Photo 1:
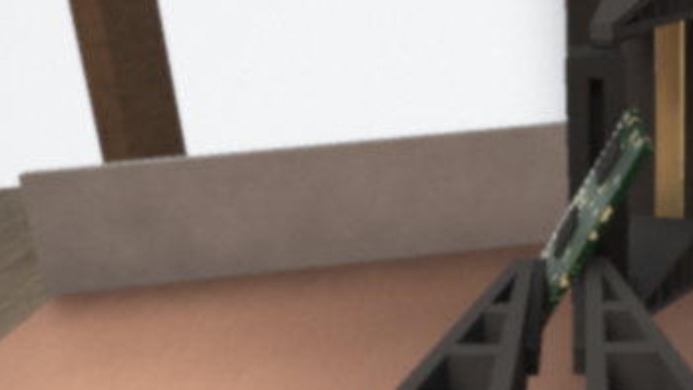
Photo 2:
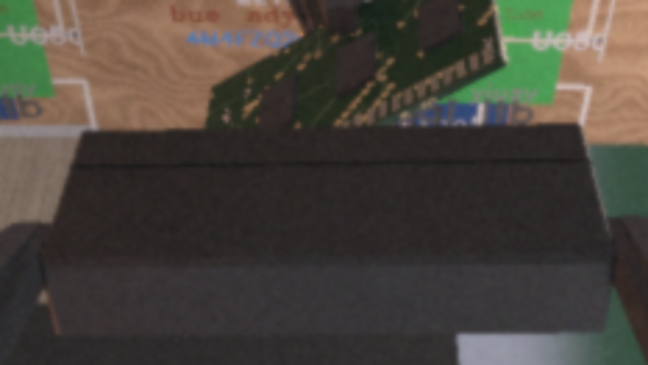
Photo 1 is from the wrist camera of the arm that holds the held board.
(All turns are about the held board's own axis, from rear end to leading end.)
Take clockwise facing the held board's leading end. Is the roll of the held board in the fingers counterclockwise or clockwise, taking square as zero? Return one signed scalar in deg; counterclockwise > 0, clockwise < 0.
+31
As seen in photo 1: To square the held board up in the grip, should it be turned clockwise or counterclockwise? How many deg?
31° counterclockwise
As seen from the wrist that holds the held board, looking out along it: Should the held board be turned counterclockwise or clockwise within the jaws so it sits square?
Counterclockwise
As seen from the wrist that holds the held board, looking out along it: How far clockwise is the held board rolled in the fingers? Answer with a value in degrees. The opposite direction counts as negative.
+31
